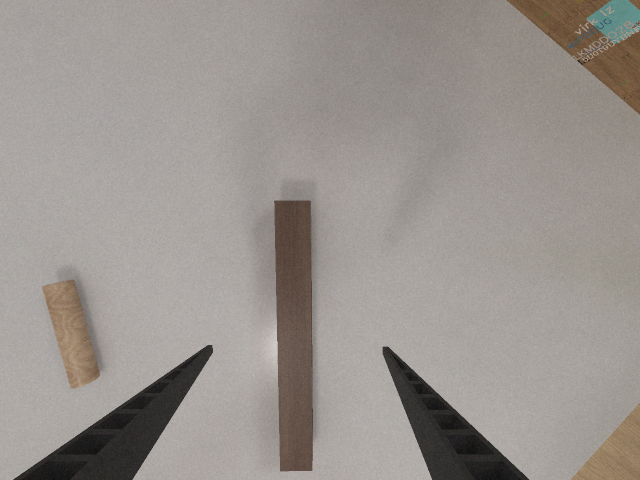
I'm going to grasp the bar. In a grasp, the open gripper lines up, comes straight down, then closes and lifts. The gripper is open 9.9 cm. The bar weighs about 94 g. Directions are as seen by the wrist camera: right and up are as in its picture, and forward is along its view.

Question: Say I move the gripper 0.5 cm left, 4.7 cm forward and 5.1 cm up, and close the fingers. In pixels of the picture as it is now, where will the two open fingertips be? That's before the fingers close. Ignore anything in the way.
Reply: (231, 256) and (360, 257)

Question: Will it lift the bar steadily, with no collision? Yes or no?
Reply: No

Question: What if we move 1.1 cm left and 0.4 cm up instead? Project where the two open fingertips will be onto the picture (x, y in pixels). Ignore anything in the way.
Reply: (193, 342) and (363, 343)

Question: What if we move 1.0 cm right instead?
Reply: (229, 348) and (399, 349)

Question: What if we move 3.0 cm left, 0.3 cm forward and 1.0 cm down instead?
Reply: (164, 364) and (331, 365)

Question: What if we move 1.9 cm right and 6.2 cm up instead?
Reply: (244, 242) and (414, 244)
